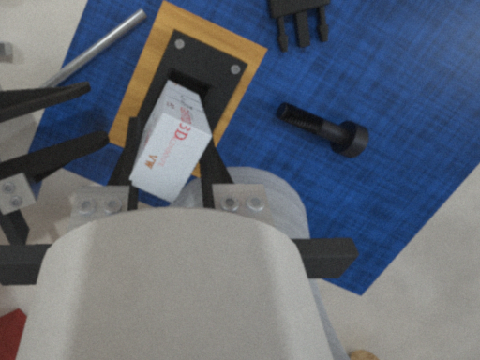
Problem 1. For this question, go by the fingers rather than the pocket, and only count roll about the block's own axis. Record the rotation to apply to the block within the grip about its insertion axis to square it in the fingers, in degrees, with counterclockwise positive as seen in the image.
+27°

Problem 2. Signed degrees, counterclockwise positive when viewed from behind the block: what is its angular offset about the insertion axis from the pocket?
-2

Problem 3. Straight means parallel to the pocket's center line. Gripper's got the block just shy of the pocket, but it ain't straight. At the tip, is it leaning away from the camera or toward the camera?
Away

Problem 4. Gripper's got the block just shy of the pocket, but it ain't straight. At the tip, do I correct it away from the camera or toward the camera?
Toward

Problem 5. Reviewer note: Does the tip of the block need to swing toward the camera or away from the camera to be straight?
The tip needs to swing 3° toward the camera.

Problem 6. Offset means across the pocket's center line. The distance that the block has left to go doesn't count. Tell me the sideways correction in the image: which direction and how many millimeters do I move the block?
Right, 4.1 mm

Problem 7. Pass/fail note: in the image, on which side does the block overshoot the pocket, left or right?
Left

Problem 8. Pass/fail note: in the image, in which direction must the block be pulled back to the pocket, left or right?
Right

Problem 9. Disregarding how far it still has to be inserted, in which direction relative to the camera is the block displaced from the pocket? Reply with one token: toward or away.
toward
